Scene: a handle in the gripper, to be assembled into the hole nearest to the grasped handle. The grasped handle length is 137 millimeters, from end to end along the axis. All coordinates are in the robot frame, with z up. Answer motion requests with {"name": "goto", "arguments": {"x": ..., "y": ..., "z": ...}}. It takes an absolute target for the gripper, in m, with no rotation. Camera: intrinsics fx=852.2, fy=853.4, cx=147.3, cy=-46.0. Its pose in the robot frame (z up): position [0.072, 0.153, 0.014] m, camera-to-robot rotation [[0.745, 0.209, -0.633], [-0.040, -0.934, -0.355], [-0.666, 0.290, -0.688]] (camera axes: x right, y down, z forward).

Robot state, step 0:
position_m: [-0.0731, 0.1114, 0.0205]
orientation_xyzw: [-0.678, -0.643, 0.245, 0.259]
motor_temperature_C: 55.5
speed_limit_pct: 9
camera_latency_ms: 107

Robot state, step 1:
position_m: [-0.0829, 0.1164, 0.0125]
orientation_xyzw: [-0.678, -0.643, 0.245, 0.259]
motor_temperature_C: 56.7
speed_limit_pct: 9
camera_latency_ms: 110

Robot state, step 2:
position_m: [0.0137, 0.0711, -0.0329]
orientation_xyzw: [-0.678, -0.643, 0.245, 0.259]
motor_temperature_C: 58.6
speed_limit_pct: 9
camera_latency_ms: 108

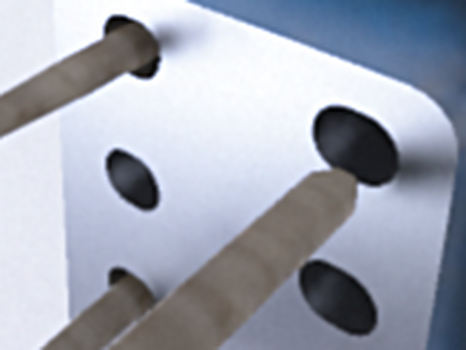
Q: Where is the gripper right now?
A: [0.0137, 0.0711, -0.0329]
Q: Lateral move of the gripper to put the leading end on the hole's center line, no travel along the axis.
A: {"name": "goto", "arguments": {"x": 0.0130, "y": 0.0753, "z": -0.0329}}
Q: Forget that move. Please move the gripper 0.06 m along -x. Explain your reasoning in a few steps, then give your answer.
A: Now at [0.0137, 0.0711, -0.0329]
Move by [-0.0600, 0.0000, 0.0000]
x: 0.0137 - 0.0600 = -0.0463
y: 0.0711 + 0.0000 = 0.0711
z: -0.0329 + 0.0000 = -0.0329
So: {"name": "goto", "arguments": {"x": -0.0463, "y": 0.0711, "z": -0.0329}}
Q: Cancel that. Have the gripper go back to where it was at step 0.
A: {"name": "goto", "arguments": {"x": -0.0731, "y": 0.1114, "z": 0.0205}}
